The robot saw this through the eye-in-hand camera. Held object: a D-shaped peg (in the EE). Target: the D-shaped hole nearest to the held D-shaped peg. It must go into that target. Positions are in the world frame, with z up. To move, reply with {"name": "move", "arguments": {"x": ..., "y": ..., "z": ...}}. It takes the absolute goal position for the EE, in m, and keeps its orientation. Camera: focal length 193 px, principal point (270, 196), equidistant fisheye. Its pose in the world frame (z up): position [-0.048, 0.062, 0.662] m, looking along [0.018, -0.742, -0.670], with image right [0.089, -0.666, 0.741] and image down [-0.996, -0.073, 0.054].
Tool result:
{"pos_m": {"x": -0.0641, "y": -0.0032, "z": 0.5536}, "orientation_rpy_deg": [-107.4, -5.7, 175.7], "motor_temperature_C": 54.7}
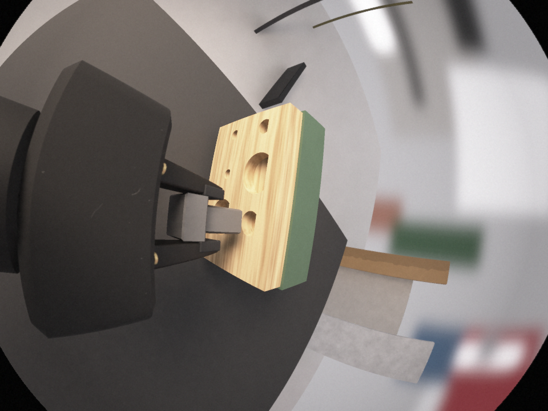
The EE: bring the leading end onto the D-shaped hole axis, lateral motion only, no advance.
{"name": "move", "arguments": {"x": -0.0646, "y": -0.0032, "z": 0.5558}}

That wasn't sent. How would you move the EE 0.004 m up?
{"name": "move", "arguments": {"x": -0.0641, "y": -0.0032, "z": 0.5576}}
